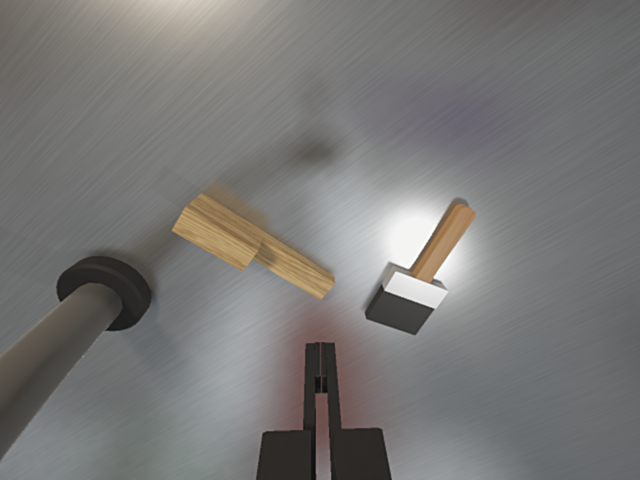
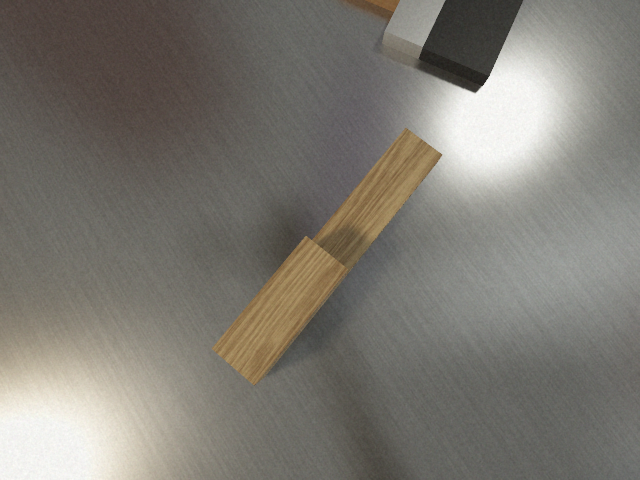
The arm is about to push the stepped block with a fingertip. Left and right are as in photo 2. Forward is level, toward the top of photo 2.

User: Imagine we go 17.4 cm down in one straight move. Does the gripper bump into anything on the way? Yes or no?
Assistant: No
